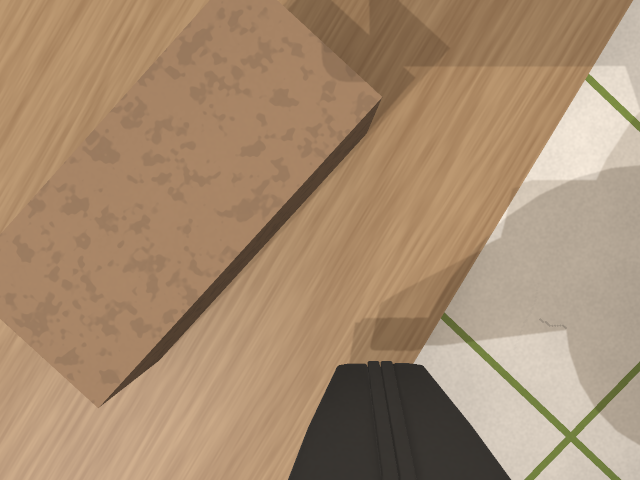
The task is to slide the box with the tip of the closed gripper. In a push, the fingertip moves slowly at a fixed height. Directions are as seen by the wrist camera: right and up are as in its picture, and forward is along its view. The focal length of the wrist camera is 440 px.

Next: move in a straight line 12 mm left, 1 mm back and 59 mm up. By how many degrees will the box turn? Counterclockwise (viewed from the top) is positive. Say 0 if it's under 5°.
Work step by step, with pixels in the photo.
The push goes from (378, 378) to (313, 65).
In the photo, it goes mostly up.
The center of mass is at (192, 196).
The push's line passes right of the center of mass.
Pushing up, right of the center of mass, turns it counterclockwise.
Answer: 31
